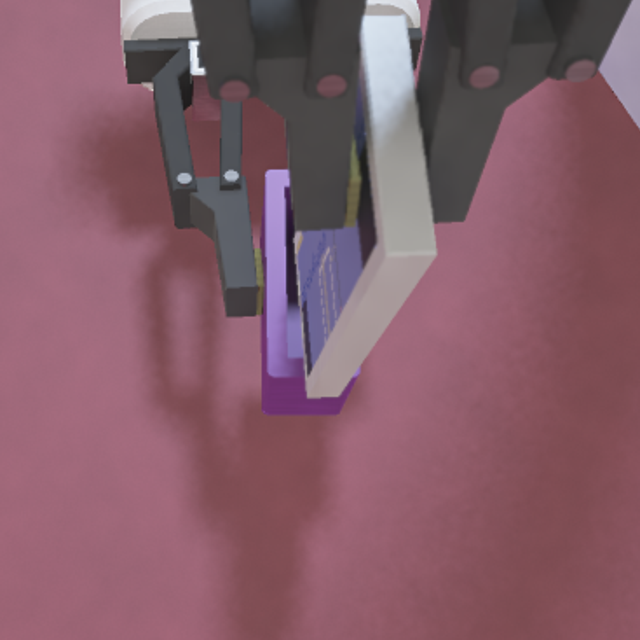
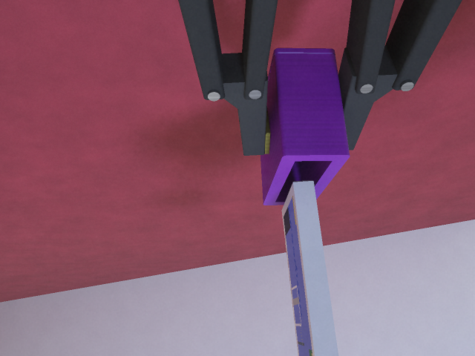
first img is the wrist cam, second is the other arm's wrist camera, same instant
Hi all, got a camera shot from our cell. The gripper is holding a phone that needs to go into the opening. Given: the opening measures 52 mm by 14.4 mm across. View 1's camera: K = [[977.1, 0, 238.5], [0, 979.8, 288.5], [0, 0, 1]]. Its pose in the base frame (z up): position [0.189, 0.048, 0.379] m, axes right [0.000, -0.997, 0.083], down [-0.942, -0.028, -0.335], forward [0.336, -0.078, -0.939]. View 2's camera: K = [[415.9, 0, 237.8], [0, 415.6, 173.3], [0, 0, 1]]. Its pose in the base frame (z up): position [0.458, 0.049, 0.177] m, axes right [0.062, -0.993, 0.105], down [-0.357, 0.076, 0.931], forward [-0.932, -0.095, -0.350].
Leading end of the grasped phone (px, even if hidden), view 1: (315, 316)
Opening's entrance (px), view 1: (311, 269)
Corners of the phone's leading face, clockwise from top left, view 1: (295, 241), (322, 240), (336, 395), (308, 396)
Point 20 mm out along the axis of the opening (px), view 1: (317, 242)
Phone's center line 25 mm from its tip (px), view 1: (327, 287)
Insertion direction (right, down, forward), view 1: [-0.01, 0.34, 0.94]
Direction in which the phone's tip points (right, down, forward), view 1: [-0.05, 0.32, 0.95]
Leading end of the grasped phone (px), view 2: (295, 196)
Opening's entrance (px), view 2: (300, 184)
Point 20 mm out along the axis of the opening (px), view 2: (304, 228)
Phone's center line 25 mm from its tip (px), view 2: (302, 249)
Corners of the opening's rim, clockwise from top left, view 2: (295, 161), (332, 160), (303, 201), (275, 202)
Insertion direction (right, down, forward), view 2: [-0.03, -0.93, 0.36]
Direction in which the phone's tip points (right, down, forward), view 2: [-0.07, -0.94, 0.34]
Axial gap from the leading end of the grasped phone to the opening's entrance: 0.9 mm
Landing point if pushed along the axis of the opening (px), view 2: (295, 194)
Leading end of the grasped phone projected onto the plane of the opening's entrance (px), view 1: (315, 317)

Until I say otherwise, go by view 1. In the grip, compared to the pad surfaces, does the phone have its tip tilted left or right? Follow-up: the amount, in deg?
4° left

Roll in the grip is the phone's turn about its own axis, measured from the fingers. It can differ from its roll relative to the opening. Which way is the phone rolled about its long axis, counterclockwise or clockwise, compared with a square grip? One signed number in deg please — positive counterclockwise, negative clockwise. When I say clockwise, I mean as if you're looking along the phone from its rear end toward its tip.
0

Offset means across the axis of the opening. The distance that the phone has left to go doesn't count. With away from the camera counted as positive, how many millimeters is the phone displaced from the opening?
-13.7 mm

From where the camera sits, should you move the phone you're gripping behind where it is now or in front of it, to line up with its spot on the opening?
Behind

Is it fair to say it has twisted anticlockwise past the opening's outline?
Yes

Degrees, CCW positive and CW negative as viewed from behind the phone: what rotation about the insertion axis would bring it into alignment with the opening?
-3°

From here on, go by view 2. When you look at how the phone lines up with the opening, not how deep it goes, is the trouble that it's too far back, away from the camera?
Yes

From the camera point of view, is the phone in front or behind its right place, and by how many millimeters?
Behind, 14.2 mm
